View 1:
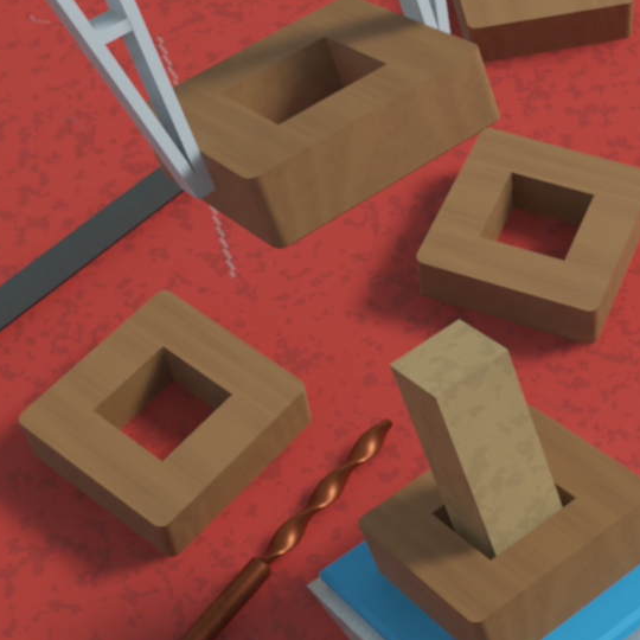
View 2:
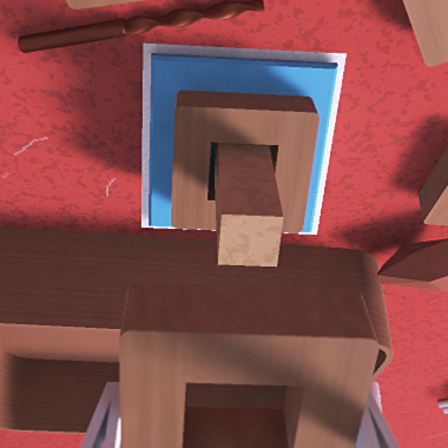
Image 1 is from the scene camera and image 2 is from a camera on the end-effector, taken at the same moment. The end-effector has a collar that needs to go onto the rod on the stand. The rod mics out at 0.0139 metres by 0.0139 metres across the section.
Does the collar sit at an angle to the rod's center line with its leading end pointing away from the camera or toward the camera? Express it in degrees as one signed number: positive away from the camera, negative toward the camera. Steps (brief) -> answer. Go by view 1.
If it were straight, the collar would be seen about 64° from end-on
It's seen about 64° from end-on
Its rear end leans 64 - 64 = 0°
=> 0
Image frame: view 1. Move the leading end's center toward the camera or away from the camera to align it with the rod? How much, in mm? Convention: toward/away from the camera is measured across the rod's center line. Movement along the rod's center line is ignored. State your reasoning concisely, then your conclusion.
View 1: leading end at (329,146), rod at (447,357)
View 2: leading end at (237,371), rod at (249,241)
Let g be the gap along the axis, d the offset away from view 1's camera, and s the offset to the right in view 1
s ≈ -5.4 mm
In view 1 it looks 34.3 mm out along the axis: 0.83 g + 0.56 d + 0.01 s = 34.3
In view 2 it looks 21.8 mm out along the axis: 0.58 g - 0.69 d + 0.43 s = 21.8
Solving: g = 41.5 mm, d = -0.1 mm
=> Away, 0.1 mm
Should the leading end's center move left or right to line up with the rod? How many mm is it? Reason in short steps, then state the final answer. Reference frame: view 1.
Leading end at (329,146), rod at (447,357)
Gap along the axis ≈ 41.5 mm
Pushed straight on, it lands at (415,370)
Its miss has a component of 35.0 px left
Scale that way ≈ 6.42 px/mm
Offset = 35.0 / 6.42 = 5.5 mm
=> Right, 5.5 mm
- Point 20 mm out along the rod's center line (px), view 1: (409,253)
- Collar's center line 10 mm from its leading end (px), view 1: (305,87)
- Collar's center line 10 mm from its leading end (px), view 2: (240,418)
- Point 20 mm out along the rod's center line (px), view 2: (256,298)
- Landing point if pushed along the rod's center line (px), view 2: (228,233)
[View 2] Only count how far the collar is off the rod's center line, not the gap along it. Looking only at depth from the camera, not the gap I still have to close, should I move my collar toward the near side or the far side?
Toward the far side.
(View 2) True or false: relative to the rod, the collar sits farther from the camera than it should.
False
